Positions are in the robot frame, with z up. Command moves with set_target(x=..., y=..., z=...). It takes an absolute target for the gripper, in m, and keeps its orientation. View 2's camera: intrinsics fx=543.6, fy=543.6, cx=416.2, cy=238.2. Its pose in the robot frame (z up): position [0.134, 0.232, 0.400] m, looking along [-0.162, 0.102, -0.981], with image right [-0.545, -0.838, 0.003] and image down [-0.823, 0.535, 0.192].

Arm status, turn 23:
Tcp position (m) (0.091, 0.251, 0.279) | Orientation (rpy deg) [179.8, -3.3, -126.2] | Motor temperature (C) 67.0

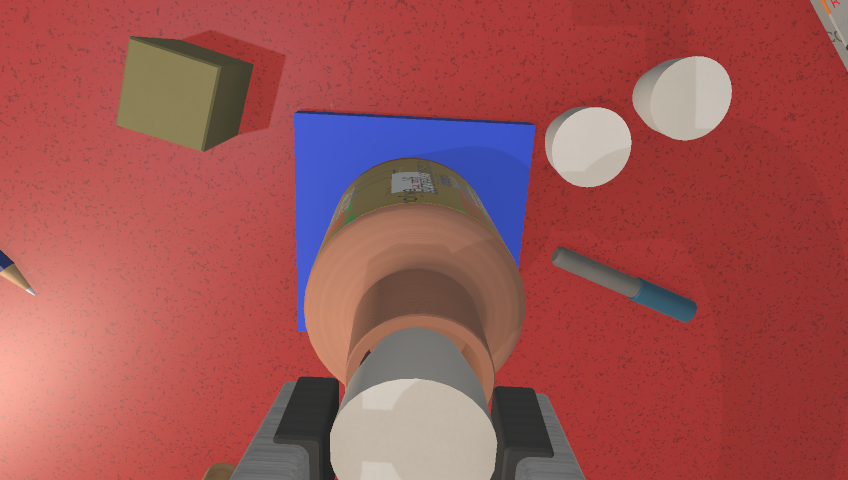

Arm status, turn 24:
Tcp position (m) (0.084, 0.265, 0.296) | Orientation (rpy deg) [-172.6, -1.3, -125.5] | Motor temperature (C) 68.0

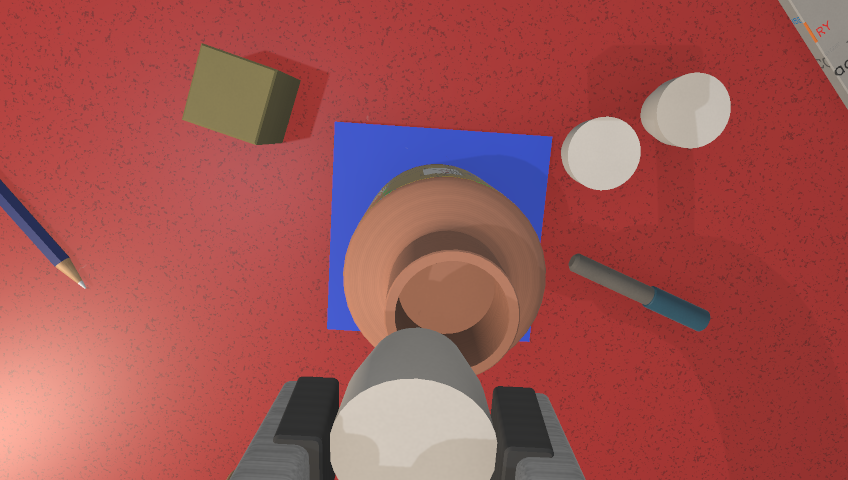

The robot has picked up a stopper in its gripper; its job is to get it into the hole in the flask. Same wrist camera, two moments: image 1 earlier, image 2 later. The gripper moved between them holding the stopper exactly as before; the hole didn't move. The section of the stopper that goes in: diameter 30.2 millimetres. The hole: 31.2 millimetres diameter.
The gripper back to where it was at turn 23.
set_target(x=0.091, y=0.251, z=0.279)
